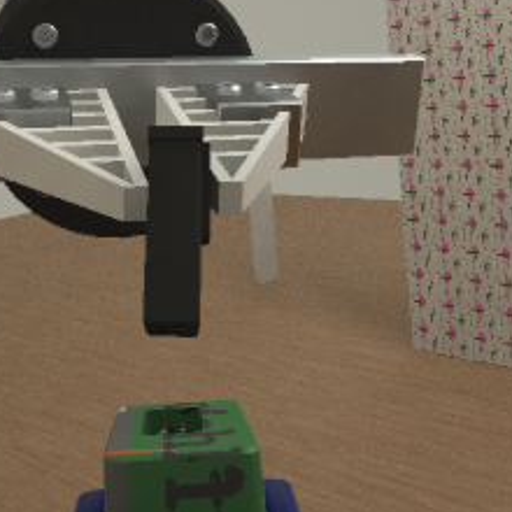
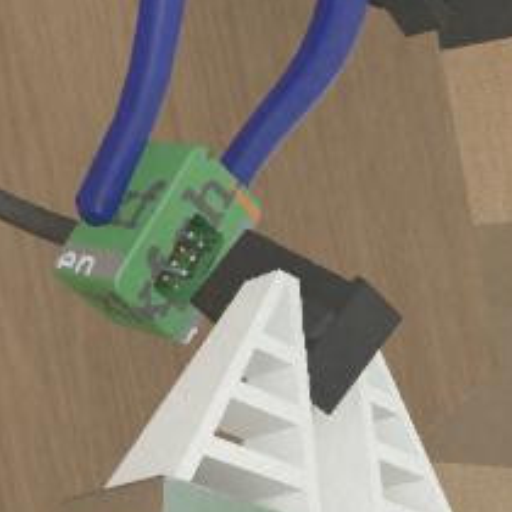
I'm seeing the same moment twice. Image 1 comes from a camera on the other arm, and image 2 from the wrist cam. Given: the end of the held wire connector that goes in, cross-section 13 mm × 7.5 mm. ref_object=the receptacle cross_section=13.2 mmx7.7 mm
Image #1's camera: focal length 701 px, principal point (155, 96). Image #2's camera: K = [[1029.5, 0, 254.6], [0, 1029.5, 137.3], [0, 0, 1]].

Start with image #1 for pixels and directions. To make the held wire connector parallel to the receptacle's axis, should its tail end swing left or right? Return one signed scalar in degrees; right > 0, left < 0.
-5
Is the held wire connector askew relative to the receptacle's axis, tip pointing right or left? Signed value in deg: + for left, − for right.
5
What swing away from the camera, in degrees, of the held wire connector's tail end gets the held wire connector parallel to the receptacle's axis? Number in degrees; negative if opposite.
-14
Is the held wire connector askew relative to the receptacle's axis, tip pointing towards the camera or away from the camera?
towards
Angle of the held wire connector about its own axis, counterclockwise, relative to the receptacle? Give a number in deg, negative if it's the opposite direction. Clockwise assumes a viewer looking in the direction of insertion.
-1
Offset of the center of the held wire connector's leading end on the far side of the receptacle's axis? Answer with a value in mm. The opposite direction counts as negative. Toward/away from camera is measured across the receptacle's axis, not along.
1.3
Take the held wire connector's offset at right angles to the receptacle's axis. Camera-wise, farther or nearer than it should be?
Farther
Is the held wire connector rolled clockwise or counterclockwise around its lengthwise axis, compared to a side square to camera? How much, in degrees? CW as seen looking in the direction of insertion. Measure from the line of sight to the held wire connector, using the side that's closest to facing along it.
1° clockwise
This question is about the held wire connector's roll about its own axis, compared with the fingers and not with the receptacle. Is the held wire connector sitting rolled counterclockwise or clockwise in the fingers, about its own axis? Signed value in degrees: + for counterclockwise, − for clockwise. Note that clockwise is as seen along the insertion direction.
-12
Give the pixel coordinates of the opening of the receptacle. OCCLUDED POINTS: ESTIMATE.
(172, 420)
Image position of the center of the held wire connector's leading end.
(171, 330)
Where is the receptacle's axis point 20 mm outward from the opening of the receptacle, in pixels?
(162, 263)
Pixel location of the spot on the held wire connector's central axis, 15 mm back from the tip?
(174, 223)
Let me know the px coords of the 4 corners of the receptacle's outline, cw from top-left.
(144, 410), (199, 406), (204, 431), (141, 435)
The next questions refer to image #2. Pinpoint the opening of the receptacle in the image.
(190, 262)
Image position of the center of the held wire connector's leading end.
(233, 278)
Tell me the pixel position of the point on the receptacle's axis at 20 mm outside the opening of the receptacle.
(287, 282)
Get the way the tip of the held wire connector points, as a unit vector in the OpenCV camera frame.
[-0.50, -0.18, 0.85]
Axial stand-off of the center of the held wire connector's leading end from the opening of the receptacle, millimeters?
11.1 mm
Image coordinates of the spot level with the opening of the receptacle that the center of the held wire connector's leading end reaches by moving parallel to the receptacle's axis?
(182, 267)
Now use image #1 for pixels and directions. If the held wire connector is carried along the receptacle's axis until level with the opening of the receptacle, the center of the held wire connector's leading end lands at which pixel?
(177, 417)
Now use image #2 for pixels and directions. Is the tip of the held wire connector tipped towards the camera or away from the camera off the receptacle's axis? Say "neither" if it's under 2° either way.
away
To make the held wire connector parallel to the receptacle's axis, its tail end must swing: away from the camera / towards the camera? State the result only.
away
